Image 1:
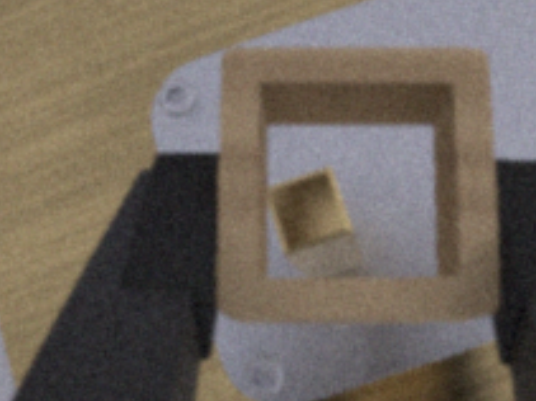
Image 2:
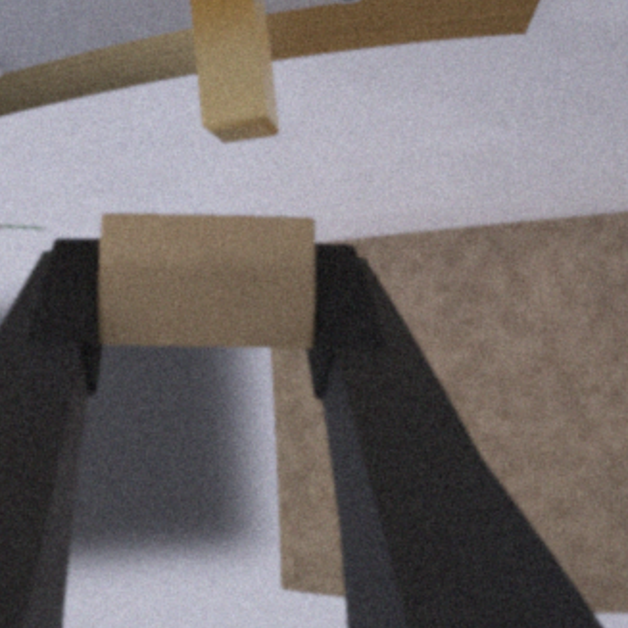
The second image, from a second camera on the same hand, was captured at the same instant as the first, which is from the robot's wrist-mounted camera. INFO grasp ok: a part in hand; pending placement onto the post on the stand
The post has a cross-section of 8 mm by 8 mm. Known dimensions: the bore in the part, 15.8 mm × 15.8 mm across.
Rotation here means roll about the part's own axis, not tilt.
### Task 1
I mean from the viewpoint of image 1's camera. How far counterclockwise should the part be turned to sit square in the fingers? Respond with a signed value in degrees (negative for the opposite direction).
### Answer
-1
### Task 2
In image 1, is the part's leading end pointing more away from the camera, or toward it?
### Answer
away
